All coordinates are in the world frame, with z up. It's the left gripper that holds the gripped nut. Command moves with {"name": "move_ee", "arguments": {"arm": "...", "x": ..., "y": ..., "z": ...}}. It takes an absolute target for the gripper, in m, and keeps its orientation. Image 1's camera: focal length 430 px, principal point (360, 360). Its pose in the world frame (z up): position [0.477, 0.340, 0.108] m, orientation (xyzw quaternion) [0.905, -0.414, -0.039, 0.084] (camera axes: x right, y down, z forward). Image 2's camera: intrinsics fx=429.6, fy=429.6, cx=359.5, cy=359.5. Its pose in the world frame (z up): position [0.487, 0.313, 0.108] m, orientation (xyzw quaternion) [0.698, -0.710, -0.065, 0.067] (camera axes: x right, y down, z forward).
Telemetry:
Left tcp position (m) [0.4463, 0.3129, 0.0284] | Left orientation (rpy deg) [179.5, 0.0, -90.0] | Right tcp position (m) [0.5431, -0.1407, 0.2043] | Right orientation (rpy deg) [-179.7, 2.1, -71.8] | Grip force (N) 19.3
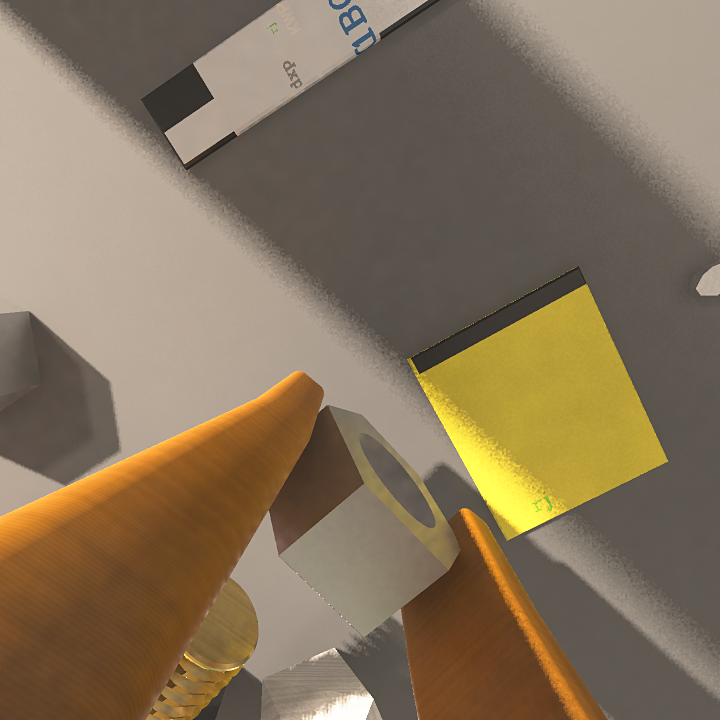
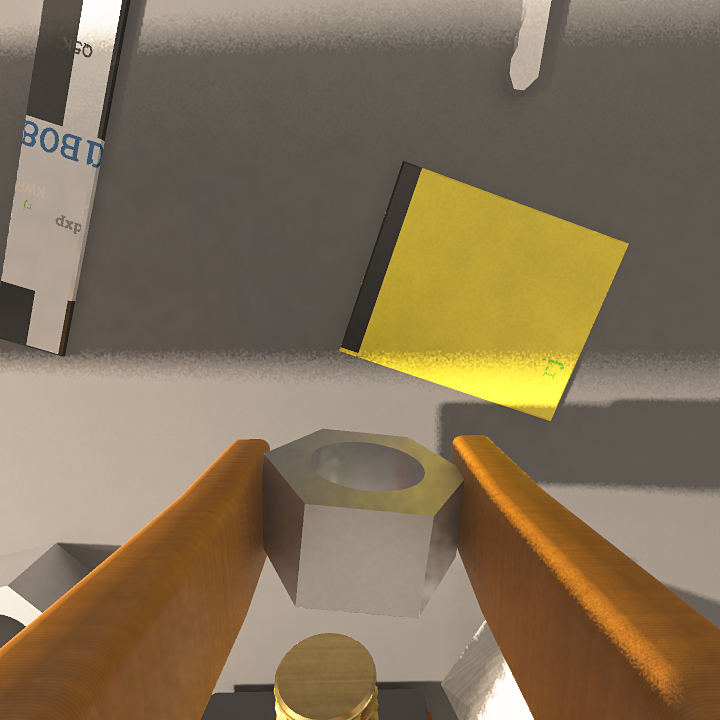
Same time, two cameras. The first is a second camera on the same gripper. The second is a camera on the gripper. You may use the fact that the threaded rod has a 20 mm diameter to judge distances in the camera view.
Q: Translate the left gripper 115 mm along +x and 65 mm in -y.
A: {"name": "move_ee", "arguments": {"arm": "left", "x": 0.5613, "y": 0.2479, "z": 0.0284}}

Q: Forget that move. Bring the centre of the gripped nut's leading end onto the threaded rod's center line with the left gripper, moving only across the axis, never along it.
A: {"name": "move_ee", "arguments": {"arm": "left", "x": 0.4463, "y": 0.3193, "z": 0.0314}}
